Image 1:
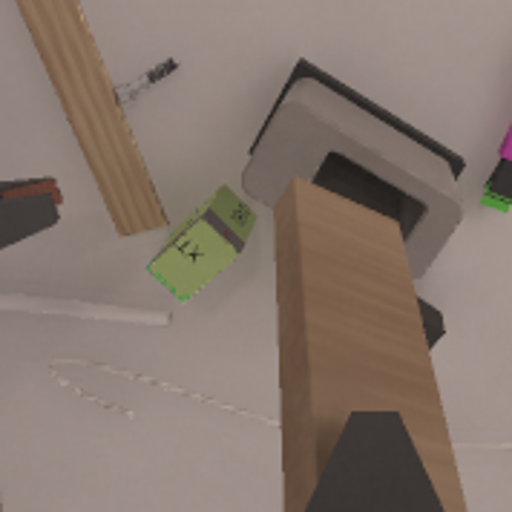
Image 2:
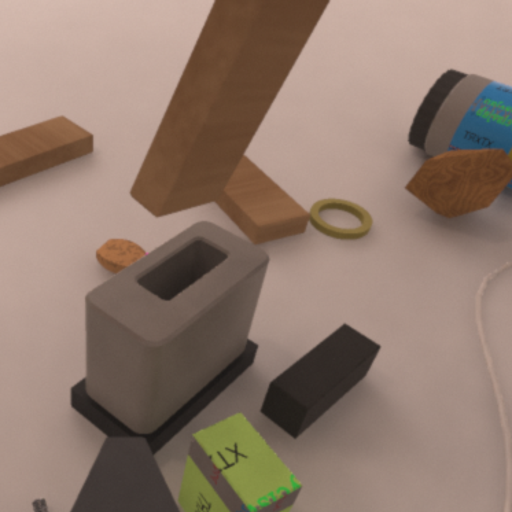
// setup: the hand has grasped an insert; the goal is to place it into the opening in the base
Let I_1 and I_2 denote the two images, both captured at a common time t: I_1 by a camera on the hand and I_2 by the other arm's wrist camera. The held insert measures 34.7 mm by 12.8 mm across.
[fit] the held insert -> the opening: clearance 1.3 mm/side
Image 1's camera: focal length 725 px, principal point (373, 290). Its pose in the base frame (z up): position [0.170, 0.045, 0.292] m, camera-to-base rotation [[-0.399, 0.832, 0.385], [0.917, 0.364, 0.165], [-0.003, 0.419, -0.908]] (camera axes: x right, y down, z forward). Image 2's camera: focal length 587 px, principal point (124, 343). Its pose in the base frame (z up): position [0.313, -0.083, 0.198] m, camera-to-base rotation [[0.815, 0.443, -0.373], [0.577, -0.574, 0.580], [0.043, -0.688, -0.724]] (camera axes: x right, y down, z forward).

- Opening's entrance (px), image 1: (367, 198)
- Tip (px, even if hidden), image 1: (337, 213)
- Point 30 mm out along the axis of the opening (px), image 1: (366, 229)
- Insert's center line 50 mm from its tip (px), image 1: (354, 340)
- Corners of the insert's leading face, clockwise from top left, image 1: (295, 177), (394, 221), (374, 246), (277, 205)
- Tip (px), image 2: (174, 199)
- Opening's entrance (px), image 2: (184, 266)
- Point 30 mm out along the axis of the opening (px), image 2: (194, 195)
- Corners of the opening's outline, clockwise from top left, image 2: (134, 279), (198, 236), (230, 254), (167, 300)
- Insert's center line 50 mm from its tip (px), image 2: (254, 41)
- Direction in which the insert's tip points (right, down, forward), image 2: [-0.37, 0.68, 0.63]
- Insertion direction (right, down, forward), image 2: [-0.04, 0.69, 0.72]
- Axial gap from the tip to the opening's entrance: 32.7 mm
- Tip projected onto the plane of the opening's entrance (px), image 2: (165, 278)
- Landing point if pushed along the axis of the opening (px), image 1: (342, 181)
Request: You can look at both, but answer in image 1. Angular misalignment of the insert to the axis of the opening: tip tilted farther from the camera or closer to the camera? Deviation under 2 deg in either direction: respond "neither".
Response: Closer
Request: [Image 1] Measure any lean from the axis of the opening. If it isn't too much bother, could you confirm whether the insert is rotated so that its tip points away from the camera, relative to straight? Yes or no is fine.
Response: No
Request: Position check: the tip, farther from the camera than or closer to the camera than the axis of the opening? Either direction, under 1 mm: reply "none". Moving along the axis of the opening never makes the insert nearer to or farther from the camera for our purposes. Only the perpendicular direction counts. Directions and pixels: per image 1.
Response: Closer
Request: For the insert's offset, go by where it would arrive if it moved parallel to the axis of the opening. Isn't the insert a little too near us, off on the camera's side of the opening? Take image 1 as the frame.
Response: Yes
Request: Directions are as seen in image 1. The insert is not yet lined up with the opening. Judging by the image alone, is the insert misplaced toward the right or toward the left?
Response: Toward the left
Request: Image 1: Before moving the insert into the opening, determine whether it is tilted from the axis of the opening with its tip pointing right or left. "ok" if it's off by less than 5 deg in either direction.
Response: Left
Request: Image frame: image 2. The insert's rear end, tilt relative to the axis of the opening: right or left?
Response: Right
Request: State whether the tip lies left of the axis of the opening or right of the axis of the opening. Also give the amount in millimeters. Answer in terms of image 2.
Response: Left, 6.2 mm
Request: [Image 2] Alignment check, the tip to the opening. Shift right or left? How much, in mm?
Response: Right, 6.2 mm
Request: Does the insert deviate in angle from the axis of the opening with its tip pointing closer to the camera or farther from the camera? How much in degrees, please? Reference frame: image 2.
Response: Closer, 6.3 deg
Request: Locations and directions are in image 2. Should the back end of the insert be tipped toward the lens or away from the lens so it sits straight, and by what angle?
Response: Toward the lens, 6.3°
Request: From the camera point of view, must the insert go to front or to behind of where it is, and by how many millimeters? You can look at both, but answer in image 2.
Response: To behind, 8.1 mm
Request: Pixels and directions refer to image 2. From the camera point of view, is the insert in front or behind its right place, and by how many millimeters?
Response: In front, 8.1 mm
